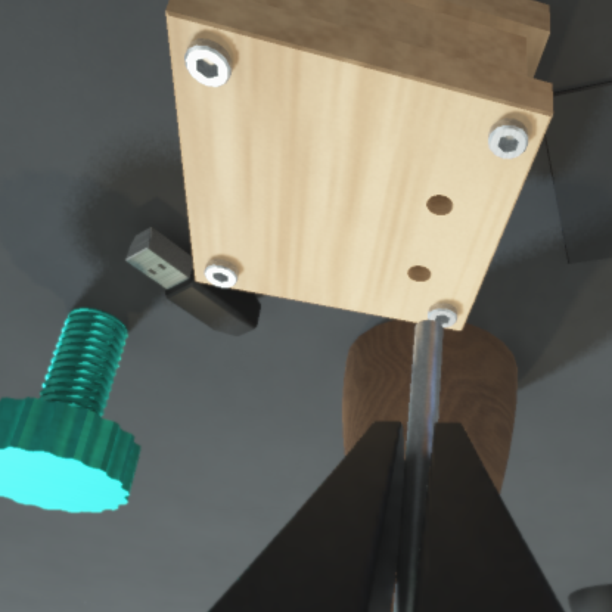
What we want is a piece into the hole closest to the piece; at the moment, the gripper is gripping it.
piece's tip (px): (429, 328)
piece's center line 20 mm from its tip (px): (421, 445)
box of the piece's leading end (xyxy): [415, 319, 443, 336]
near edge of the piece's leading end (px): (429, 319)
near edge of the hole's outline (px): (440, 194)
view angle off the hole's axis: 44 deg
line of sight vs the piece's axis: 53 deg

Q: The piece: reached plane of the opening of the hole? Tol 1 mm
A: no
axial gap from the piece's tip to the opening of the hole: 30.4 mm
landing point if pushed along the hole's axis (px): (438, 183)
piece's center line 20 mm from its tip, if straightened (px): (421, 445)

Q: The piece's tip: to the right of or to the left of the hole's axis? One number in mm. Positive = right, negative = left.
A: -0.4

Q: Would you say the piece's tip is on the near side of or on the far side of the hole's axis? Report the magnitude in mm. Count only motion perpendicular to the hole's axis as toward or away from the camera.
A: 4.8 mm to the near side

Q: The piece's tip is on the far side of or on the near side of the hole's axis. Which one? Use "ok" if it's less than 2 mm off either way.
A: near side

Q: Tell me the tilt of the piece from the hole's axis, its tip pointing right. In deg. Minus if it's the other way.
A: 0
